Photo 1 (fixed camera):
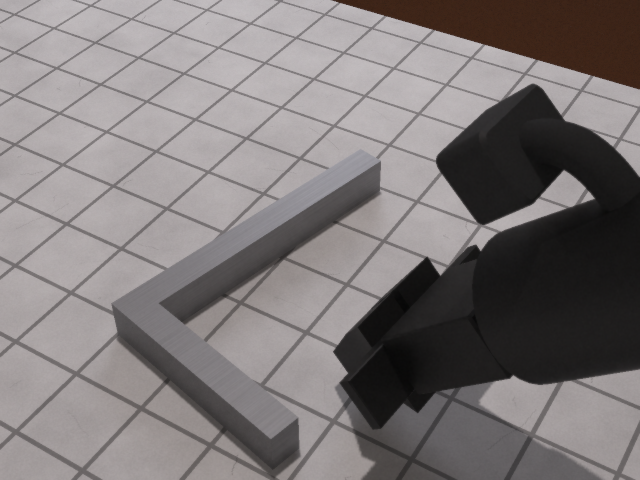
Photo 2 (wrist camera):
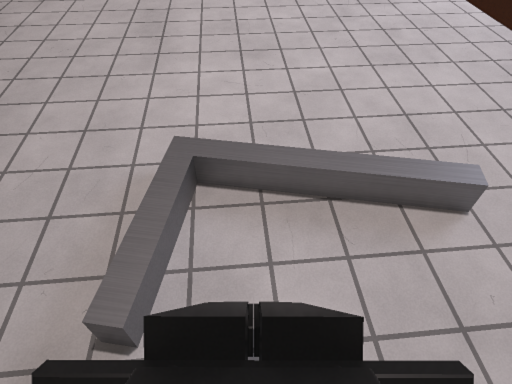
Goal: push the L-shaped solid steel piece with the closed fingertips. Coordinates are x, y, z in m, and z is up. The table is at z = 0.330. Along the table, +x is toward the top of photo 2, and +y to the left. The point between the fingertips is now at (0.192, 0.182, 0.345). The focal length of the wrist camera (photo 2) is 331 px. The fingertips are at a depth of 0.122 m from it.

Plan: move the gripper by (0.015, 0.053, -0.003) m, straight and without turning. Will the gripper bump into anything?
Yes.
